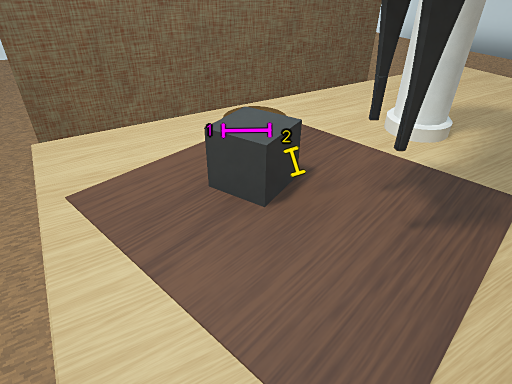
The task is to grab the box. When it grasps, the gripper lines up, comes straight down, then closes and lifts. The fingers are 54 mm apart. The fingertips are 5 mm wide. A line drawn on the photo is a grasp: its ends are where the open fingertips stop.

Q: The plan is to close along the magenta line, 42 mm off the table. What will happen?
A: It slips out as the fingers close.
